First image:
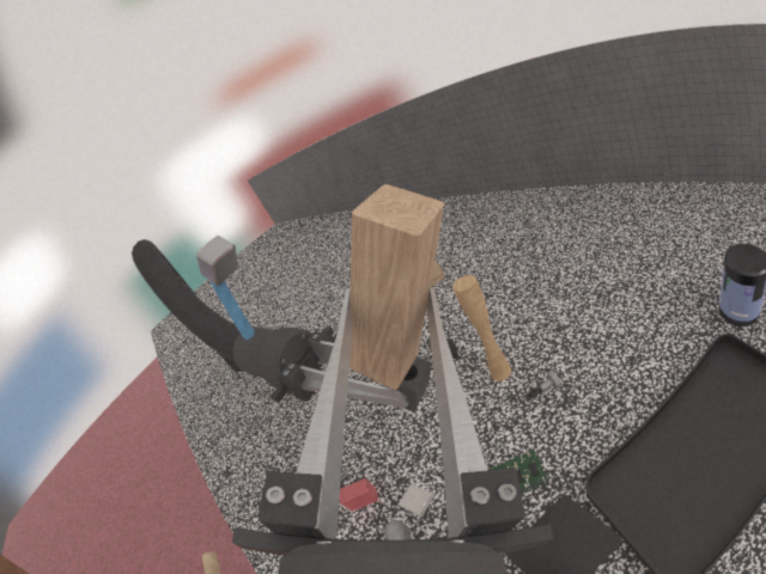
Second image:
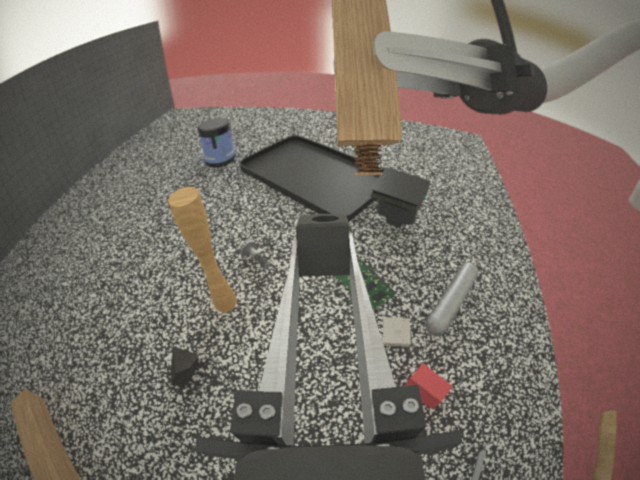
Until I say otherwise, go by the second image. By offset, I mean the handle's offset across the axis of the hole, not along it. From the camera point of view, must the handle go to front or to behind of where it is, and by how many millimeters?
To behind, 5 mm
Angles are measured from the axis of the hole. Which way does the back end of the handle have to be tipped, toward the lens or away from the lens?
Toward the lens
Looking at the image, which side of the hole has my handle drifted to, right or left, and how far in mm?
Right, 25 mm
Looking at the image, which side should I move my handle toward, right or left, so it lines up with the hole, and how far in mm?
Left, 25 mm
